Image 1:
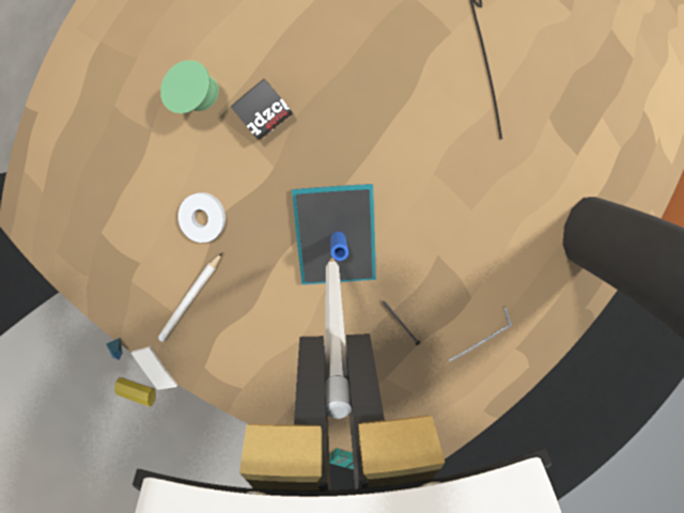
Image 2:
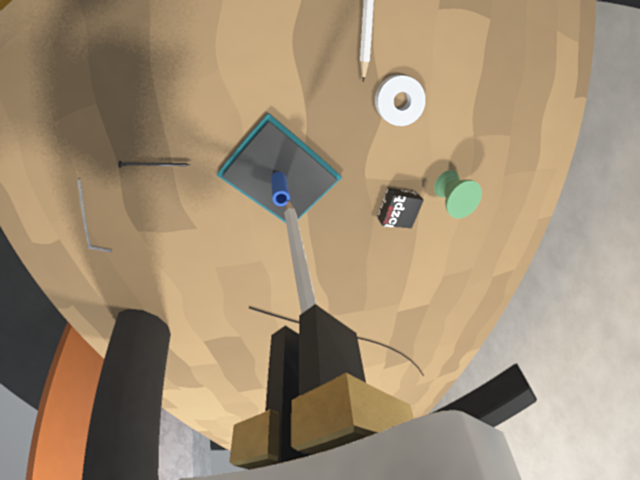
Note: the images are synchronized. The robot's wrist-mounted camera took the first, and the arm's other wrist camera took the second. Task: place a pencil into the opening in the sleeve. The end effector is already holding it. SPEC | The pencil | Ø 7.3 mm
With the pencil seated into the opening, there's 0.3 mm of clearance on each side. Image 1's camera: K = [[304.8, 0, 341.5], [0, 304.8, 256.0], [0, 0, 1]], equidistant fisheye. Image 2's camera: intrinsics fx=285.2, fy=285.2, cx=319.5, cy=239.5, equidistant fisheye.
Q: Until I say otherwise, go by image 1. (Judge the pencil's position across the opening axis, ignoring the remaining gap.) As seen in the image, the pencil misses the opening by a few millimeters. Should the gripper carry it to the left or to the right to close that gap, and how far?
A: To the right, 5.2 mm
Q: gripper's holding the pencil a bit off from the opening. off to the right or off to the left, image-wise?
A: to the left
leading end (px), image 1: (332, 257)
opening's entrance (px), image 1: (339, 252)
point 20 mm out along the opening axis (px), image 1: (340, 263)
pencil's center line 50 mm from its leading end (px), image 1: (333, 292)
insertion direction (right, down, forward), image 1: [-0.04, -0.34, 0.94]
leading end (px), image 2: (287, 200)
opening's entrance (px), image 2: (281, 198)
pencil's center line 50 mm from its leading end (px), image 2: (297, 249)
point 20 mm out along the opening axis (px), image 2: (283, 214)
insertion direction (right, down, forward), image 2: [-0.18, -0.60, 0.78]
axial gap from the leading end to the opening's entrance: 8.9 mm
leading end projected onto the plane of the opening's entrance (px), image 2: (286, 193)
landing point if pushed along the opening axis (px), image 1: (331, 253)
